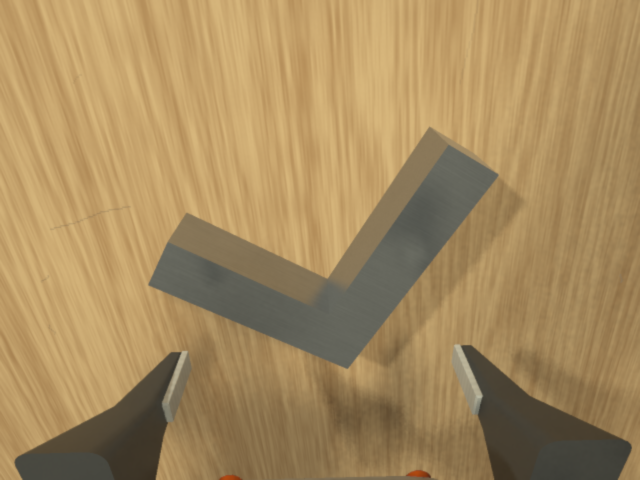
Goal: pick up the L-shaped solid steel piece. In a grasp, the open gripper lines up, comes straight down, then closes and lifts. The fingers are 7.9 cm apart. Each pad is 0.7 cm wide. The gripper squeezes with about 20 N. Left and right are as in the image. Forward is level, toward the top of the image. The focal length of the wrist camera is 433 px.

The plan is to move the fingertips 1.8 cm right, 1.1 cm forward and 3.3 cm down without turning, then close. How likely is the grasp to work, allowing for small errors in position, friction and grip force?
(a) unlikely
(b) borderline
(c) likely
a

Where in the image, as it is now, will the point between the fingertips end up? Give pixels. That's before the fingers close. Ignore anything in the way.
(371, 268)

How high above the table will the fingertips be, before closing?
1.4 cm

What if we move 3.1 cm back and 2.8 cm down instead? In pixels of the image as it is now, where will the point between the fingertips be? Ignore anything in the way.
(320, 366)

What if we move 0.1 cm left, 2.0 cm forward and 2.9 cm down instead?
(316, 251)

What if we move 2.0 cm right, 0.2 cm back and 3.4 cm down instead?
(373, 296)

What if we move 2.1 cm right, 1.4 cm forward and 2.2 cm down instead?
(384, 276)
